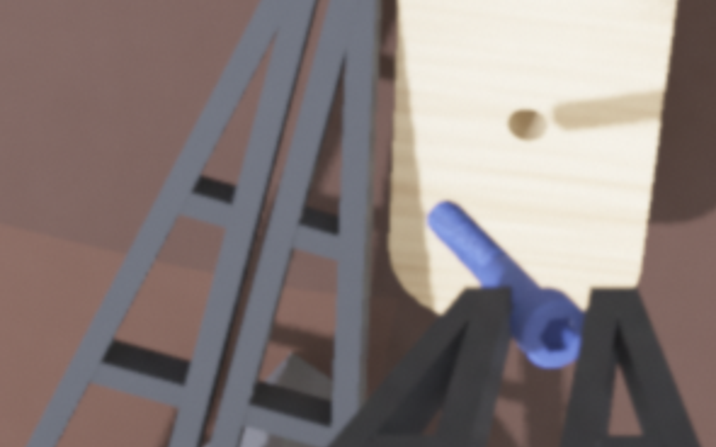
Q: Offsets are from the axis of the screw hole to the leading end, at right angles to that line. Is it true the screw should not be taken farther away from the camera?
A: No

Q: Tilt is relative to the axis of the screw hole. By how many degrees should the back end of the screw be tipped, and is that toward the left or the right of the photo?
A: 22°, toward the left.

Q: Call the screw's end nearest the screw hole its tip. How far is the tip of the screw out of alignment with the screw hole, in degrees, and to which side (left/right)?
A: 22 degrees, left

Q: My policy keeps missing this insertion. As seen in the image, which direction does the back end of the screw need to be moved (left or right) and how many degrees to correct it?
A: Left, 22 degrees

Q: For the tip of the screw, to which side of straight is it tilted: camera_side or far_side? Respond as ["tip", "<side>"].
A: ["tip", "far_side"]

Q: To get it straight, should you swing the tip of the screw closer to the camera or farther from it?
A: closer

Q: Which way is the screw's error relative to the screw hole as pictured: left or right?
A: Left

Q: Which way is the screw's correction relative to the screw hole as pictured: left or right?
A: Right
